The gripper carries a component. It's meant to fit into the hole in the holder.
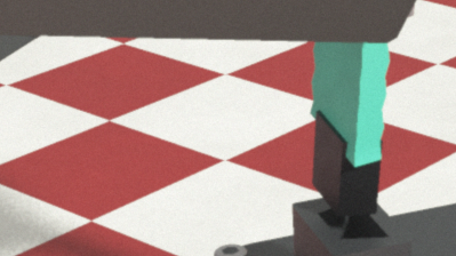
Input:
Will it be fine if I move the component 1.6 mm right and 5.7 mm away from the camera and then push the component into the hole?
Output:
No. That move goes the wrong way. Swing the component's upper end 4° left and 14° away from the camera, pivoting on its bottom. Turn it 8° clockwise, as seen from its upper end. Shift the component 1.6 mm right and 5.7 mm towards the camera. Then guide it straight in.

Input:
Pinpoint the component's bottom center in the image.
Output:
[340, 196]

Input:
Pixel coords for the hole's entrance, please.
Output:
[350, 221]

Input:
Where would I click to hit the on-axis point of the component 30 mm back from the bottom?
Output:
[349, 62]

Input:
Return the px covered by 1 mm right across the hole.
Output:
5.5

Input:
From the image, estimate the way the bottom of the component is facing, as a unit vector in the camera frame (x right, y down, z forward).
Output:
[-0.09, 0.83, 0.55]

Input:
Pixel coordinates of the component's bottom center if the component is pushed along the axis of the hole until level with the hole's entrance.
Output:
[341, 208]
